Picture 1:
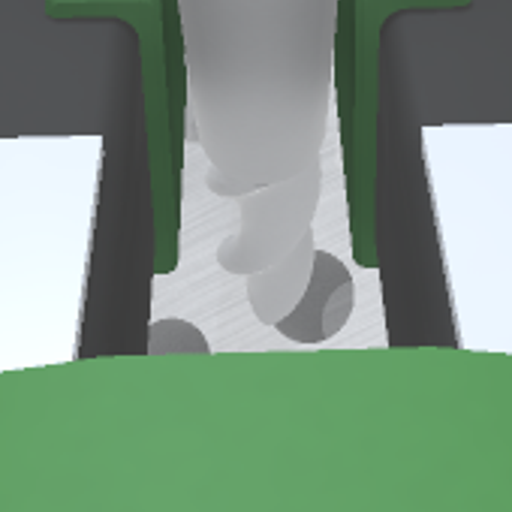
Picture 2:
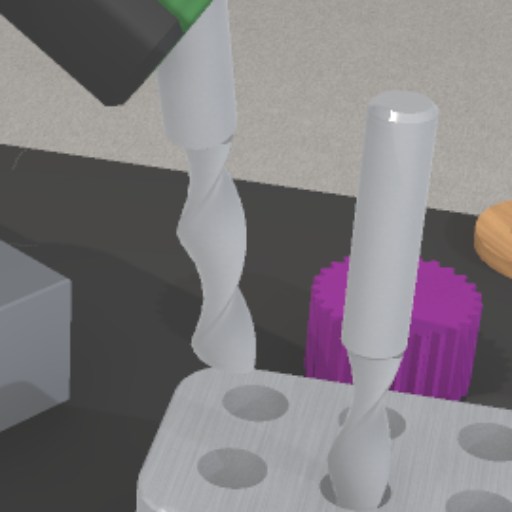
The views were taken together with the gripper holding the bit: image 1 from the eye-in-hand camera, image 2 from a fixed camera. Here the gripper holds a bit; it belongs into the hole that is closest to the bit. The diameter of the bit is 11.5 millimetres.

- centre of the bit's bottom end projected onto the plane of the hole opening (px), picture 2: (217, 470)
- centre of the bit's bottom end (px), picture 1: (266, 280)
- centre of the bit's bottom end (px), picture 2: (225, 359)
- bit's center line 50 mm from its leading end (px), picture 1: (262, 150)
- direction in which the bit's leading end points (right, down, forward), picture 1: [0.00, 0.42, 0.91]
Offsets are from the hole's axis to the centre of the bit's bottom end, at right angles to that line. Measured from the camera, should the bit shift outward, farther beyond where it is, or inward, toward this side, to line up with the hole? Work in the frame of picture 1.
Outward
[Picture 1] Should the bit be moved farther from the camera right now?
Yes
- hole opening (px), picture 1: (309, 296)
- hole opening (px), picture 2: (232, 468)
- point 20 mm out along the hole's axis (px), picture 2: (239, 378)
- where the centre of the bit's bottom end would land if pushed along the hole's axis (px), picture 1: (326, 308)
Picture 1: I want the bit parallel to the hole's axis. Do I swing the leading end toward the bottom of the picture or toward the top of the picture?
up
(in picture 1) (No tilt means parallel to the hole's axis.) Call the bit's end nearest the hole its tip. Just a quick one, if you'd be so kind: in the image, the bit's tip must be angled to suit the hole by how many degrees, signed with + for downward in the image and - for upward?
-12°
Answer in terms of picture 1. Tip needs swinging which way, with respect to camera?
Toward the camera.
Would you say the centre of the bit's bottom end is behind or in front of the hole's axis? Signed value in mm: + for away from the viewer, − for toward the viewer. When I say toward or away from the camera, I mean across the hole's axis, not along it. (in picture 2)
-1.1
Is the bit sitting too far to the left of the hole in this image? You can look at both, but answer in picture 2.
Yes
